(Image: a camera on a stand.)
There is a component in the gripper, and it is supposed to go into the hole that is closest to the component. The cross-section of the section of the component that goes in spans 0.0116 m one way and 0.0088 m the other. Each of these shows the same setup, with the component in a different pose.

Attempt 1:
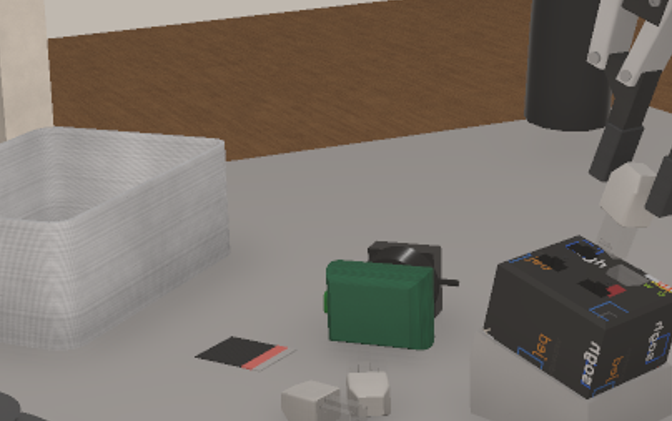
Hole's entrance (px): [594, 288]
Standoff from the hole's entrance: 16.0 mm

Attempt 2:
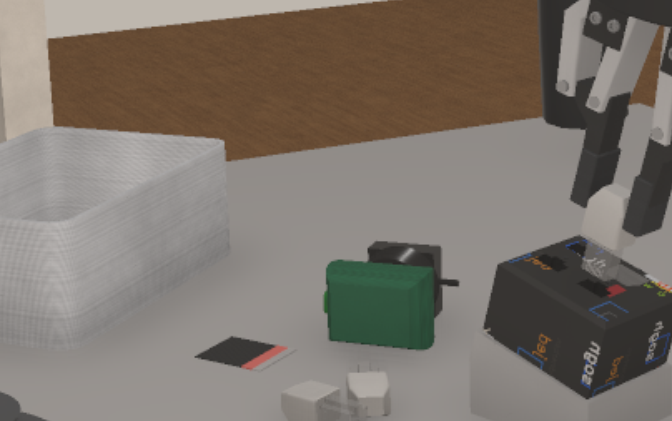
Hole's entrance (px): [594, 288]
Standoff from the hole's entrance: 6.7 mm

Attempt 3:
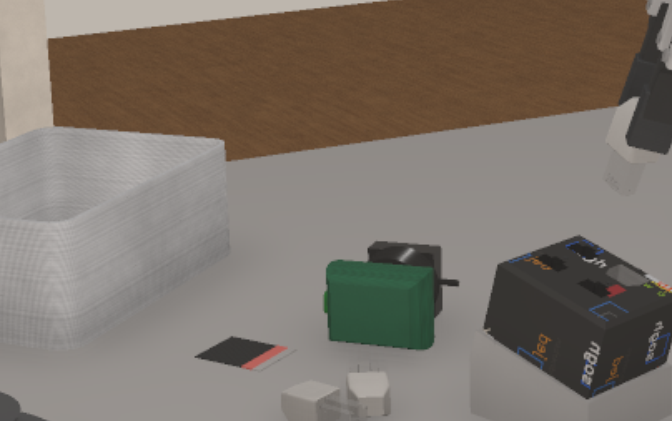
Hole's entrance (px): [594, 288]
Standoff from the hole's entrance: 41.9 mm

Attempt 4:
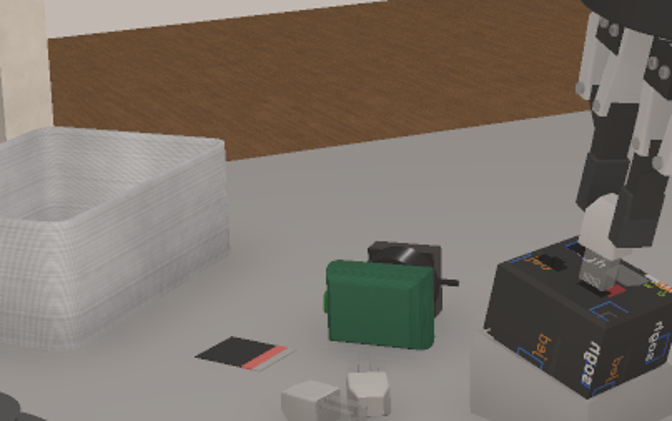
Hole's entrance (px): [594, 288]
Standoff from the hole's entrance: 2.4 mm

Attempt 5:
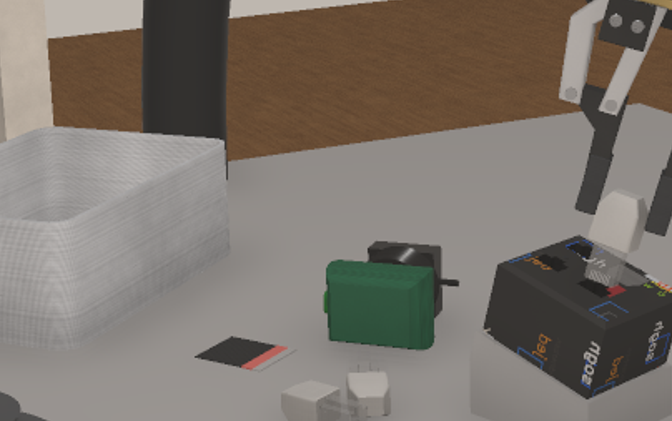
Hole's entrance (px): [594, 288]
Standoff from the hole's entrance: 4.0 mm
